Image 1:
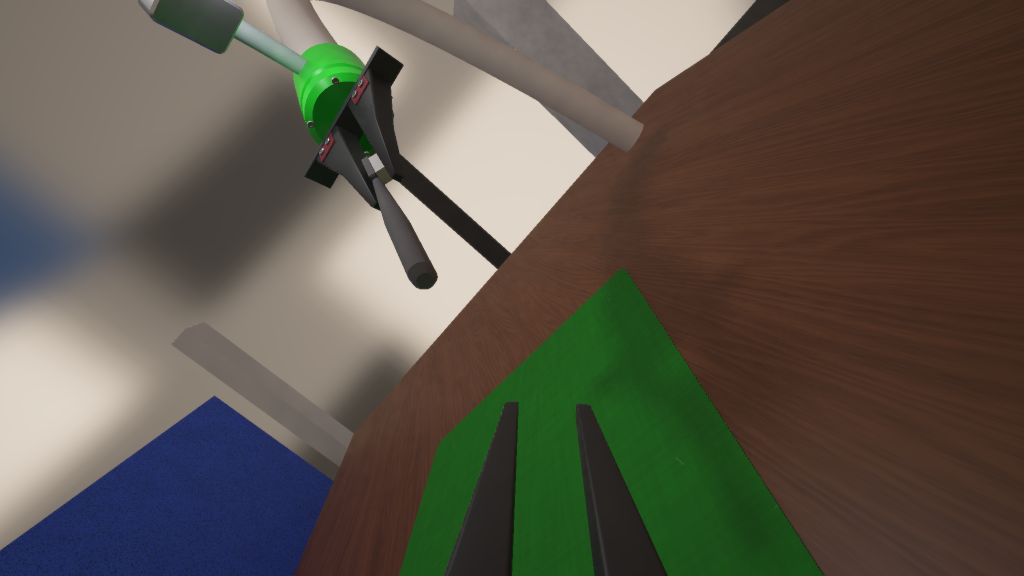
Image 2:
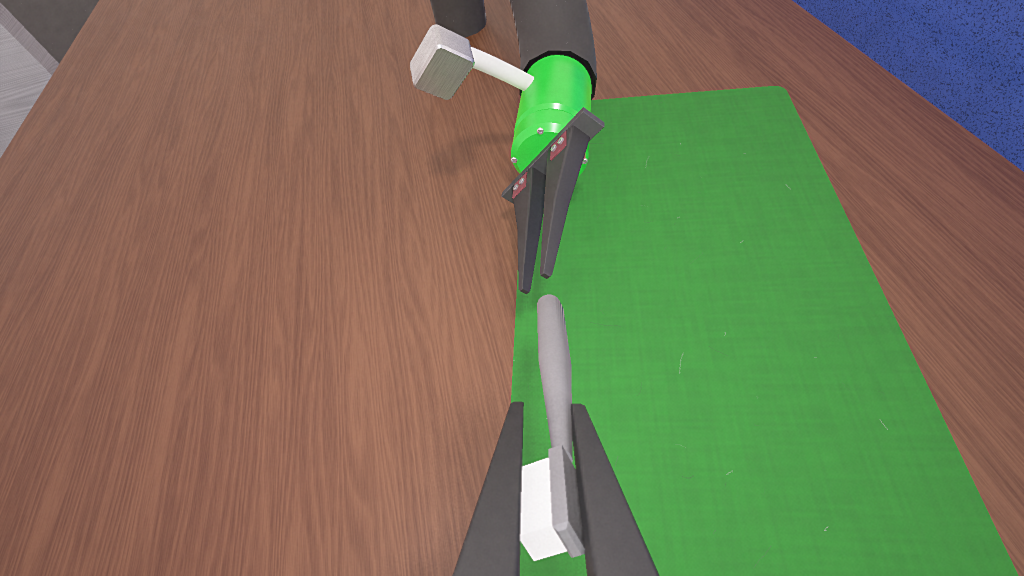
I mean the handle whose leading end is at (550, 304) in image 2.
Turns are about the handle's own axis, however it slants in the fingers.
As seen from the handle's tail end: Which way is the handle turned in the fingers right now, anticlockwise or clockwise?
anticlockwise
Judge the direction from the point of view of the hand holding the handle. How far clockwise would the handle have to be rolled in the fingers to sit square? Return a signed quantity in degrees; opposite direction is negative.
+26
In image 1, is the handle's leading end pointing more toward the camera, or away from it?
toward
